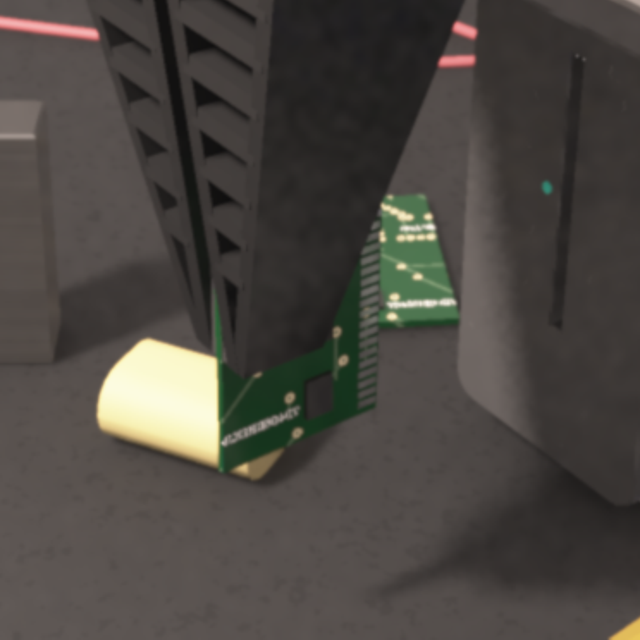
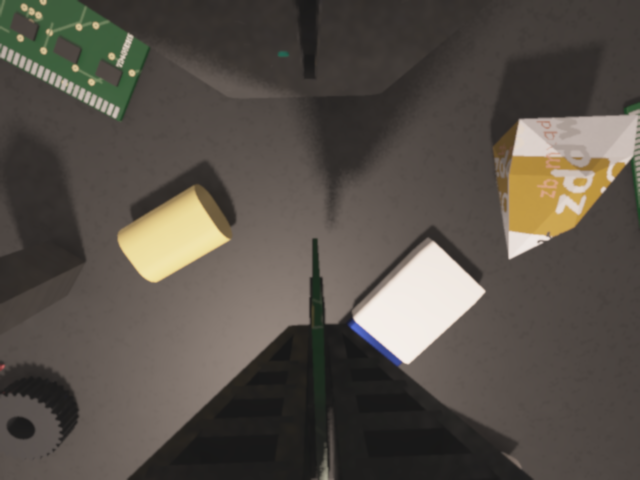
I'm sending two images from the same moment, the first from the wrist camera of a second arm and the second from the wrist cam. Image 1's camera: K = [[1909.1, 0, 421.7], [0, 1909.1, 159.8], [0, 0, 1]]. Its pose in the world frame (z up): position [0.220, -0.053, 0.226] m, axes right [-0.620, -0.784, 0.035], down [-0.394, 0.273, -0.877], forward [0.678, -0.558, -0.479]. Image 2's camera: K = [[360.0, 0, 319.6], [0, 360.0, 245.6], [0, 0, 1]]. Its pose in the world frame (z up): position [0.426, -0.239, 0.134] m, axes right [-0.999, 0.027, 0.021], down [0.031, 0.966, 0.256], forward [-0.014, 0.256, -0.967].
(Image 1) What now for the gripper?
It's lined up and straight, so push it straight in.
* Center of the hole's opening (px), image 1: (565, 197)
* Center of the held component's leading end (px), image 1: (377, 271)
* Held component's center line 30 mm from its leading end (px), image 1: (221, 331)
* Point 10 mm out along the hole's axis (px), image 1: (522, 214)
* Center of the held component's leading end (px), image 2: (315, 267)
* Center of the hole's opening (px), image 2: (309, 52)
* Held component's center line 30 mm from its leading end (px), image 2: (319, 390)
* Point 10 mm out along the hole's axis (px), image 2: (310, 111)
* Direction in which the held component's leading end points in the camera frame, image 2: [-0.03, -0.97, -0.26]
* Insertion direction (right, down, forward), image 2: [-0.03, -0.97, -0.26]
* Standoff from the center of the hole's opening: 41 mm
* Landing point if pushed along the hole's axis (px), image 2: (309, 52)
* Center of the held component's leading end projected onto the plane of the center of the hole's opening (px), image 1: (565, 199)
